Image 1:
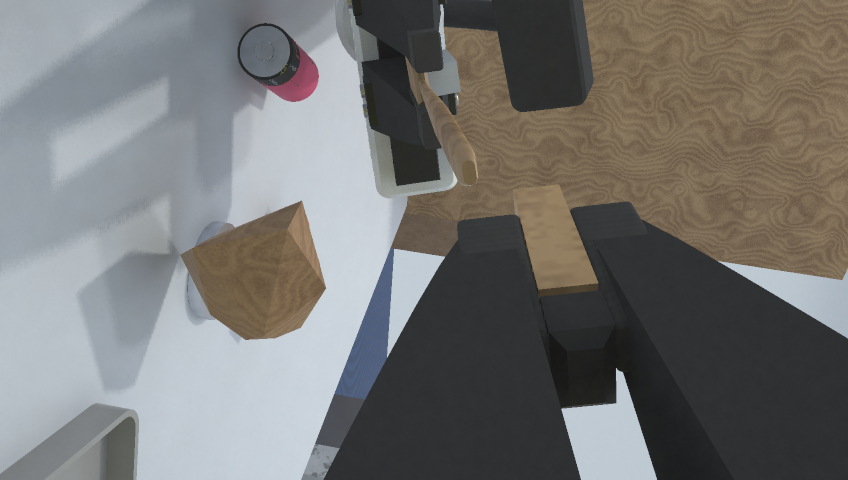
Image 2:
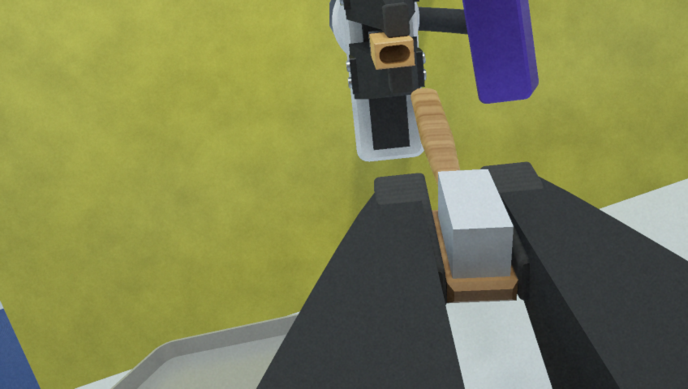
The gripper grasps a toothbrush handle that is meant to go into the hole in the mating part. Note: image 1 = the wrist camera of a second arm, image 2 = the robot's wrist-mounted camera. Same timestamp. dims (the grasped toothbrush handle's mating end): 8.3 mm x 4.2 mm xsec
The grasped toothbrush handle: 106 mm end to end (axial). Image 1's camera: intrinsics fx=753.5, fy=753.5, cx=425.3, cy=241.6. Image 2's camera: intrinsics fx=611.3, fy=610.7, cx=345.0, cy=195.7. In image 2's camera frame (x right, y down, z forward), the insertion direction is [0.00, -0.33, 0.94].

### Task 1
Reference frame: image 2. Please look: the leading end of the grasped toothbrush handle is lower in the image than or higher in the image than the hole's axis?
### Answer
lower

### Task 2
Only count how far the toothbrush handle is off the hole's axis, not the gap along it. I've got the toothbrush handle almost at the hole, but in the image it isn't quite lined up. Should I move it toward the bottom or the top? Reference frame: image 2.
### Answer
top

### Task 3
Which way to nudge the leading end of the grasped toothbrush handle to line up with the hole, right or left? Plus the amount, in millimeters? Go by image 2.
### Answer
9 mm left

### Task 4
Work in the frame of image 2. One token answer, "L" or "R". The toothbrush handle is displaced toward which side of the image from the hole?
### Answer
R

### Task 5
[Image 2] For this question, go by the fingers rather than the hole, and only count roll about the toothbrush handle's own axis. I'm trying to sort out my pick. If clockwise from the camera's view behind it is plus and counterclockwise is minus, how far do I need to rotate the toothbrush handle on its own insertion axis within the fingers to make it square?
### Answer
-3°

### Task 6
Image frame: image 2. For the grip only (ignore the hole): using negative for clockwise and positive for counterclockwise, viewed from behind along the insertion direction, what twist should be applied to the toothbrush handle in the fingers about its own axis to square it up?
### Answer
3°

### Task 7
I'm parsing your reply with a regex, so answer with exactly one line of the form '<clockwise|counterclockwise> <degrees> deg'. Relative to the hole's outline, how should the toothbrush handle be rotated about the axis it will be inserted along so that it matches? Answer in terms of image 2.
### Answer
counterclockwise 2 deg

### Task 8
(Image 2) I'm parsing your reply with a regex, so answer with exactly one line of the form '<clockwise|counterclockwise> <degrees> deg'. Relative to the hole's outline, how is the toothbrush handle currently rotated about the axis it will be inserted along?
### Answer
clockwise 2 deg

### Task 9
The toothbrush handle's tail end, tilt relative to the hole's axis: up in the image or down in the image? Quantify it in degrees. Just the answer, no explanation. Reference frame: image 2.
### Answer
7 deg down

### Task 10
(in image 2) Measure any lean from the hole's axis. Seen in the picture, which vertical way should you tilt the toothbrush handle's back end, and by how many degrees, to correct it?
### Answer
Up, 7°

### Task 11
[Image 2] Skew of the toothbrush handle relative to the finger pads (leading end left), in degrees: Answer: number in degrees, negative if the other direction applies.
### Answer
0

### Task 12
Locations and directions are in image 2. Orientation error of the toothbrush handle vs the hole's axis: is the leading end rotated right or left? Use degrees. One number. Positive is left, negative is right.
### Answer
-2

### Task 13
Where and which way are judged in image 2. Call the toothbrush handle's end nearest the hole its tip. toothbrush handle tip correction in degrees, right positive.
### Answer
-2
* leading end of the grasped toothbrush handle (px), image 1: [469, 172]
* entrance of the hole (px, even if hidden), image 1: [537, 217]
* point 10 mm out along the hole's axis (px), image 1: [531, 195]
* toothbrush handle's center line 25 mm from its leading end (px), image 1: [450, 137]
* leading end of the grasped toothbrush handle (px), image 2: [423, 92]
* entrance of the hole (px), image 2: [394, 54]
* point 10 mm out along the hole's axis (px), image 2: [397, 58]
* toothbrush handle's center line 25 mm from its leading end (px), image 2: [431, 119]
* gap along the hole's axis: 7 mm
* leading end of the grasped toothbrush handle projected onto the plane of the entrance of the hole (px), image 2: [420, 88]
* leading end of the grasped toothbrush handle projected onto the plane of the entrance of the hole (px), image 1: [471, 187]

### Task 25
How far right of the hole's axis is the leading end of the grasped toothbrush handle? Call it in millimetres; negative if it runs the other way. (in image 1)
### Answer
-11

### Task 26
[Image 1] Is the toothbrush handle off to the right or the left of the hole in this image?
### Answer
The left
